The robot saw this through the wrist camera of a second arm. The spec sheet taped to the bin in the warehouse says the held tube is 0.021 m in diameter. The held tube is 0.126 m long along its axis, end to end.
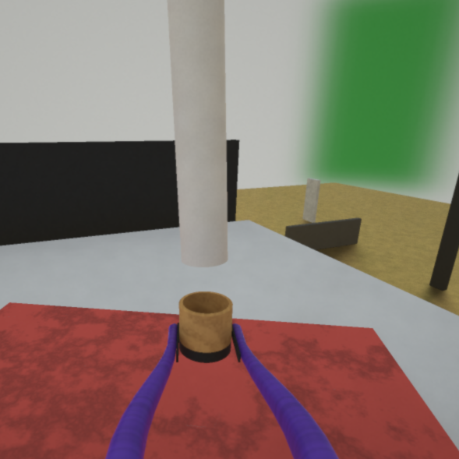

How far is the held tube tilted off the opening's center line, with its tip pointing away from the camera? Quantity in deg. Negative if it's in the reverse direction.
-1

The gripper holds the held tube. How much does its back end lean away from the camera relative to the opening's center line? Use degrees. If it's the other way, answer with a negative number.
+1

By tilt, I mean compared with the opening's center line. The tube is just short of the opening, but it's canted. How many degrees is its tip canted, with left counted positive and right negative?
-3°

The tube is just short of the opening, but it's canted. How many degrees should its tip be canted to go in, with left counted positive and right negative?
+3°

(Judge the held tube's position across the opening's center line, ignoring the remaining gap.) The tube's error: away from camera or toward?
Toward the camera.

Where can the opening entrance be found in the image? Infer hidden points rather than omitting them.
(205, 302)

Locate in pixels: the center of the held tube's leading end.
(204, 259)

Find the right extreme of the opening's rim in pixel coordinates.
(228, 302)

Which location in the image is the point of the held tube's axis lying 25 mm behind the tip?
(202, 204)

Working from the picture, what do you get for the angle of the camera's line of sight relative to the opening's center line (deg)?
63

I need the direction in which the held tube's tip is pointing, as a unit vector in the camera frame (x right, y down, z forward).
[0.05, 0.96, 0.28]

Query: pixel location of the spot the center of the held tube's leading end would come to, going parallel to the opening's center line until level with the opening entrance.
(203, 304)
